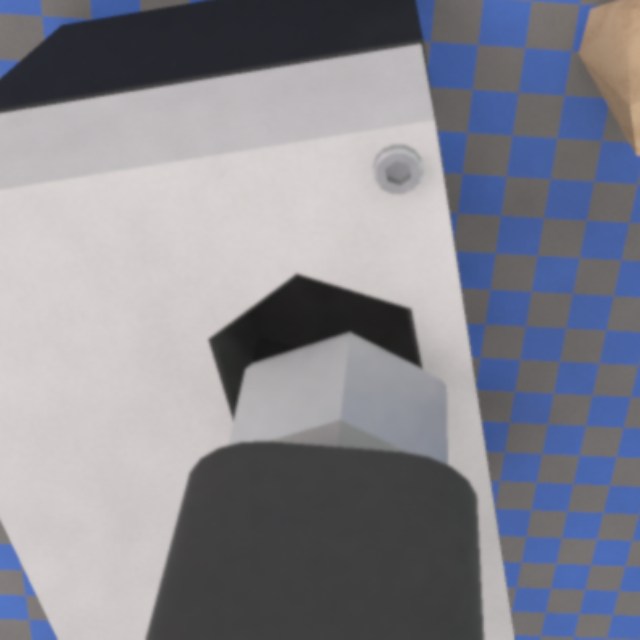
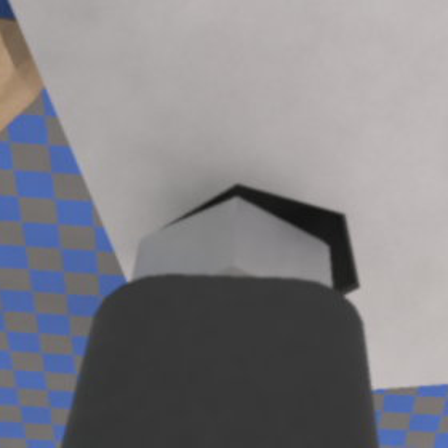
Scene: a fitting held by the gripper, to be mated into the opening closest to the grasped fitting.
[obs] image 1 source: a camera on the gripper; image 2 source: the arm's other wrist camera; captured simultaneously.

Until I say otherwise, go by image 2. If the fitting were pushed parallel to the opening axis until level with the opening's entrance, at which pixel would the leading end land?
[236, 250]
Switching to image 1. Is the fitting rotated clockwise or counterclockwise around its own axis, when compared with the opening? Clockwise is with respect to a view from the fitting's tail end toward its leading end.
clockwise
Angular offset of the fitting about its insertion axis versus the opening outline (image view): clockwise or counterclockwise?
clockwise
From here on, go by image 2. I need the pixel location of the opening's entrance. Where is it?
[259, 260]
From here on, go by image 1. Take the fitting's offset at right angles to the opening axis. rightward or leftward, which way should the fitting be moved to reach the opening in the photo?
leftward
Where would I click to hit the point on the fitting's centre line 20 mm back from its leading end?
[331, 539]
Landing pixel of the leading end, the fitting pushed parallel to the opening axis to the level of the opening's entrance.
[345, 383]
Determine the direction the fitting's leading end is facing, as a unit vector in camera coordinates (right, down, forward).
[0.04, -0.57, 0.82]
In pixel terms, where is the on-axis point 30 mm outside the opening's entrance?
[307, 540]
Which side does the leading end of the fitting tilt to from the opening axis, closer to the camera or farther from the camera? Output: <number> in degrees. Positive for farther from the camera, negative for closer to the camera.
-10
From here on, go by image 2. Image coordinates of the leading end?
[232, 278]
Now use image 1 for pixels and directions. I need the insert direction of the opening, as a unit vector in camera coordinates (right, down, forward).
[-0.02, -0.43, 0.90]
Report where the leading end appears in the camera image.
[344, 407]
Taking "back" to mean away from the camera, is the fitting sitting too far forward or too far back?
too far back
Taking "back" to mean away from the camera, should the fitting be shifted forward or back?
forward
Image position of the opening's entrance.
[320, 371]
